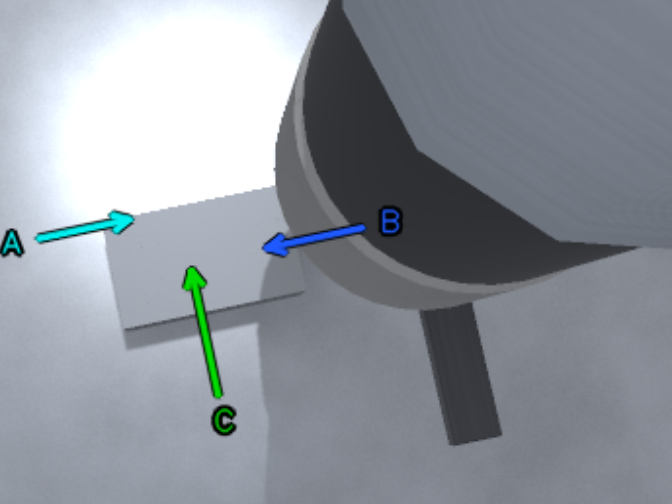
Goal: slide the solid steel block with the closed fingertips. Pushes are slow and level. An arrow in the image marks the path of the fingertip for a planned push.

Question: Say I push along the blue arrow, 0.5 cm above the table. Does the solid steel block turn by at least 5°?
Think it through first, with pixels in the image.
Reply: The push goes from (362, 227) to (267, 247).
In the image, it goes mostly left.
The center of mass is at (203, 259).
The push's line passes through the center of mass.
Pushing left, through the center of mass, slides it with almost no turn.
Answer: No
